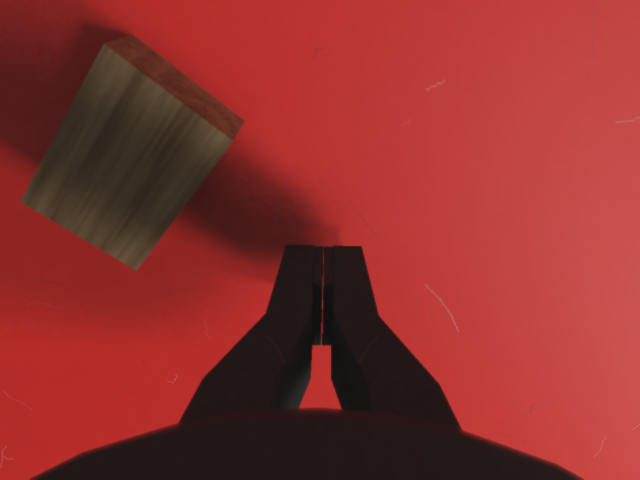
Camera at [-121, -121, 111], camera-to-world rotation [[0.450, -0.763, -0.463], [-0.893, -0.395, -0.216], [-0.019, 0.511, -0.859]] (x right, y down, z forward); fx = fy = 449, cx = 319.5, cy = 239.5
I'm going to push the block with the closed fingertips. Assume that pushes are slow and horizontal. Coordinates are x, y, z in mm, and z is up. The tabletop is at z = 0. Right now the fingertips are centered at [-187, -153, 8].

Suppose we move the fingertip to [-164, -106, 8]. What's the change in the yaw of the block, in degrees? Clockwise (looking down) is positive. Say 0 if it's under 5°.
-40
